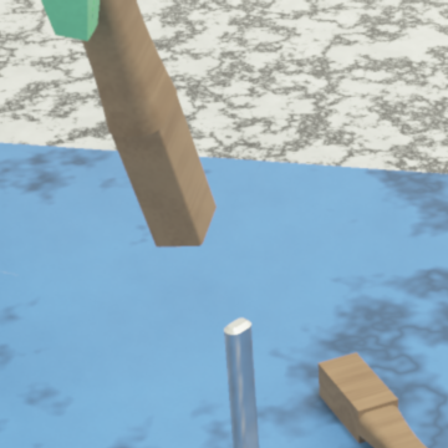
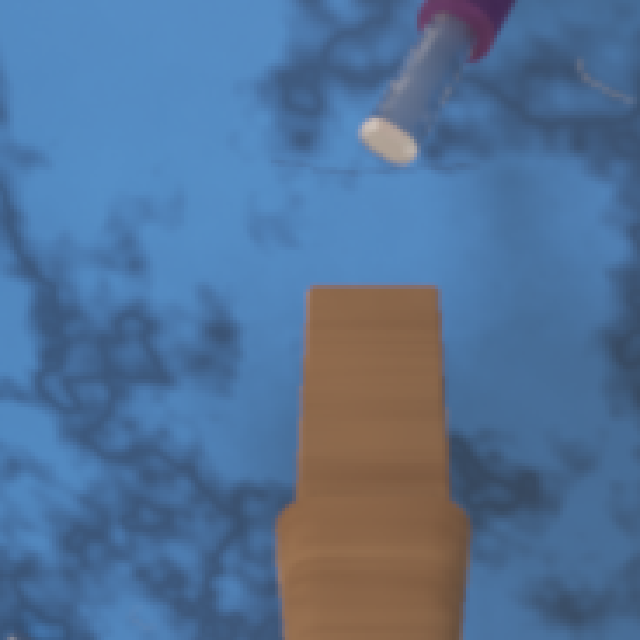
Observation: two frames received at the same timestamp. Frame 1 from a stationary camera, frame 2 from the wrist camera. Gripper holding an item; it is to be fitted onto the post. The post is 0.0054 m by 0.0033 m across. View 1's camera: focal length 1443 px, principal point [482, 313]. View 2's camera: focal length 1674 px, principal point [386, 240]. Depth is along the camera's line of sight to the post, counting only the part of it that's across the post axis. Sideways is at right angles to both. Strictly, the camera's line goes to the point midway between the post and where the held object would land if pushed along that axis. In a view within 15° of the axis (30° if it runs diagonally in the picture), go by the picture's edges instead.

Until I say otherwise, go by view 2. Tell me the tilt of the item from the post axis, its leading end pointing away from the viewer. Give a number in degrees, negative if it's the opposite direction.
-2
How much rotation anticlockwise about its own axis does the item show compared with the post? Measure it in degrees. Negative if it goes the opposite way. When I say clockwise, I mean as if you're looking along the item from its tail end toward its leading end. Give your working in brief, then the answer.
Across its leading end, its midline runs from [308, 325] to [438, 325]
Matched to the post, that would run from [314, 301] to [430, 348]
So it's rolled about 27° anticlockwise
Final answer: 27
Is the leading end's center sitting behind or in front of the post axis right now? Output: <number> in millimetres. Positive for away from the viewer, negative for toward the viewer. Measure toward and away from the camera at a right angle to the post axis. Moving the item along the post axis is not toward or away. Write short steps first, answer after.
View 2: leading end at [373, 325], post at [386, 145]
View 1: leading end at [186, 227], post at [237, 323]
Let g be the gap along the axis, d the offset away from view 2's camera, and s the offset to the right in view 2
s ≈ 6.1 mm
In view 2 it looks 12.5 mm out along the axis: 0.45 g + 0.89 d - 0.04 s = 12.5
In view 1 it looks 16.4 mm out along the axis: 0.85 g + 0.35 d - 0.39 s = 16.4
Solving: g = 20.5 mm, d = 4.0 mm
Final answer: 4.0
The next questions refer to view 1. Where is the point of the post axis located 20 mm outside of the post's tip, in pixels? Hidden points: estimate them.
[230, 221]
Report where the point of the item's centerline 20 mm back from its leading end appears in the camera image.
[150, 130]
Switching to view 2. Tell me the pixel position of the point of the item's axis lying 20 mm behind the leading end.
[373, 505]
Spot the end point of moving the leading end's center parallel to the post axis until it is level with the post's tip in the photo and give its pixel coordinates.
[427, 214]
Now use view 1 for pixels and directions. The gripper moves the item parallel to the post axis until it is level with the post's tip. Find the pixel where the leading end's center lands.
[196, 331]
